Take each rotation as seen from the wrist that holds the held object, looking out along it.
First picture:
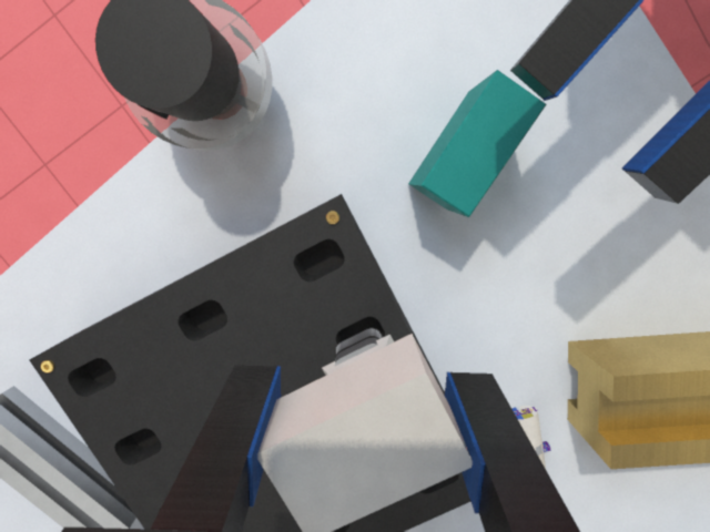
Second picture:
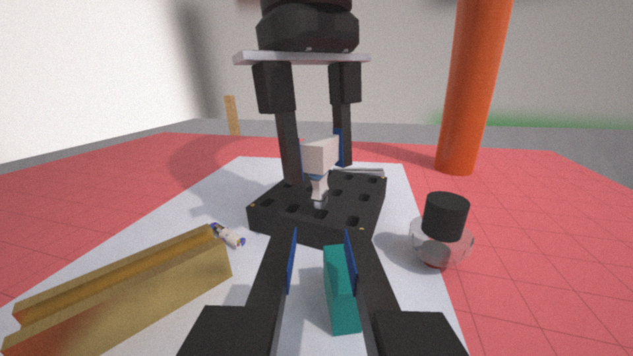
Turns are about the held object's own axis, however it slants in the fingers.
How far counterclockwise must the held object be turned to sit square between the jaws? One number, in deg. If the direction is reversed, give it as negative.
-29
